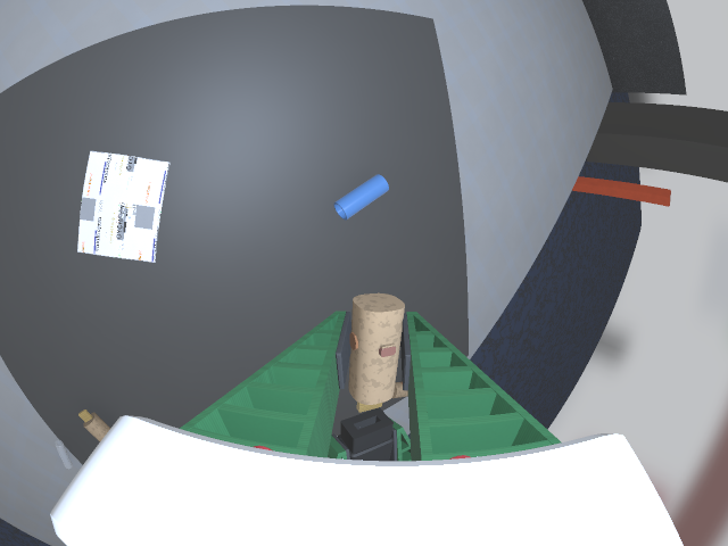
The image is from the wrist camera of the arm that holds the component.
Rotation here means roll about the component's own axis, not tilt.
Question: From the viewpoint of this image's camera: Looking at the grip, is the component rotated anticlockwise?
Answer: yes
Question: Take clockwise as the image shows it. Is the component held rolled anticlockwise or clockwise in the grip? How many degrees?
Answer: 28.9 degrees anticlockwise
